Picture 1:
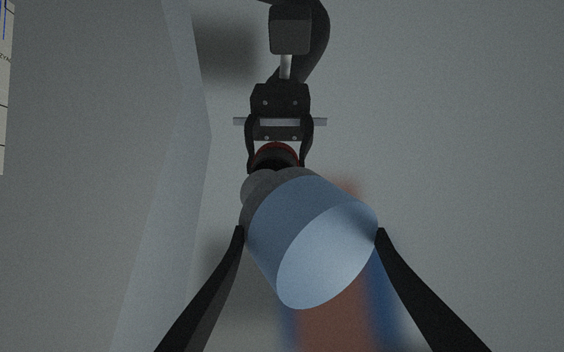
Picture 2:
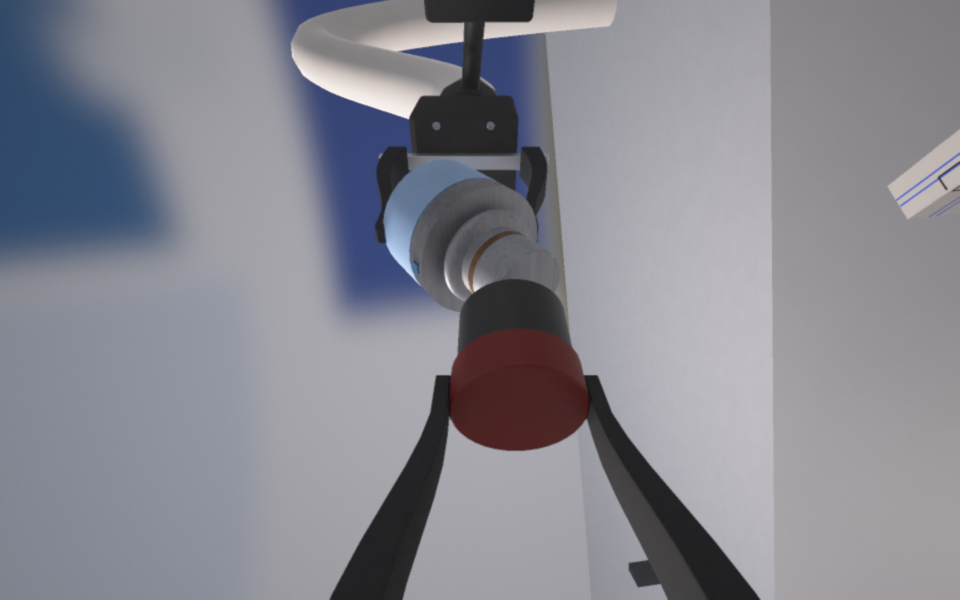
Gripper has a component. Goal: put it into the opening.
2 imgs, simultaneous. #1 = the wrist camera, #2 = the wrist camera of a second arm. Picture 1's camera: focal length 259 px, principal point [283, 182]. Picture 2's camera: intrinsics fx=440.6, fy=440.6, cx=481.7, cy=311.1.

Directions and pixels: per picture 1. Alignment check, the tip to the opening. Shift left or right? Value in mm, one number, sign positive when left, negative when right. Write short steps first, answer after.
Tip at [261, 189], opening at [273, 180]
Gap along the axis ≈ 17.9 mm
Pushed straight in, it lands at [263, 179]
Its miss has a component of 9.8 px left
Scale that way ≈ 1.37 px/mm
Offset = 9.8 / 1.37 = 7.2 mm
Answer: -7.2
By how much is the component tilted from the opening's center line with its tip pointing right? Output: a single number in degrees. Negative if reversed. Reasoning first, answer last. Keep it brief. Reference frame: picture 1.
Tip at [261, 189]
50 mm back along its center line: [303, 230]
If it were straight, that would be at [250, 231]
The difference has a component of 52.2 px right
At about 1.97 px/mm, that's 52.2 / 1.97 = 26.5 mm
Its rear end leans asin(26.5 / 50) = 32° that way, so its tip points left
Answer: -32
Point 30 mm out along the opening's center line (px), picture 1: [270, 198]
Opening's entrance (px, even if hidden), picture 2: [511, 321]
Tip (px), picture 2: [528, 288]
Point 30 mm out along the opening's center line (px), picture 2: [508, 270]
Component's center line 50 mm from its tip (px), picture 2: [463, 238]
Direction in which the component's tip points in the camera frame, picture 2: [0.53, 0.50, -0.69]
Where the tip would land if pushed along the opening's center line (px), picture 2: [533, 320]
